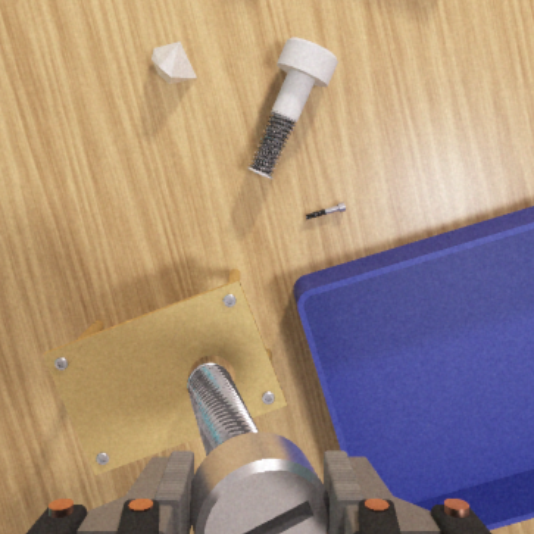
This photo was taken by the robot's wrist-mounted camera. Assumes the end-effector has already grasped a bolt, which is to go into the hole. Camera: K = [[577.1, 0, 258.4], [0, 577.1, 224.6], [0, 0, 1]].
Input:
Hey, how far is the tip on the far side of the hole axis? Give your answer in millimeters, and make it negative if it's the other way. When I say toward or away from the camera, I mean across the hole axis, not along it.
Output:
-2
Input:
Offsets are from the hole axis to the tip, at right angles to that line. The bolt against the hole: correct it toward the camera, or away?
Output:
away
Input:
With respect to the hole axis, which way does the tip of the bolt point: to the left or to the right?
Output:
Left
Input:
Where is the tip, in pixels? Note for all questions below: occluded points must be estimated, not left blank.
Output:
(209, 383)
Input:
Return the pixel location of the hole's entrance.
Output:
(212, 378)
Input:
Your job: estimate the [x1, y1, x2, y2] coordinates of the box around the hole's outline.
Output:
[188, 355, 235, 400]
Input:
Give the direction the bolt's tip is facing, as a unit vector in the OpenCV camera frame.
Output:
[-0.23, -0.11, 0.97]
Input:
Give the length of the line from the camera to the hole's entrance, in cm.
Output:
22.1 cm
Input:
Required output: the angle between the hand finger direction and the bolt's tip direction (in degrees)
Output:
15°
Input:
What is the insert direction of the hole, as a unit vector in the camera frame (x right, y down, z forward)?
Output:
[0.00, -0.11, 0.99]
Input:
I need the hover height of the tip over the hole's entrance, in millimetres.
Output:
9 mm
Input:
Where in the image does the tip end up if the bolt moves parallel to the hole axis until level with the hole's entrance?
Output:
(211, 373)
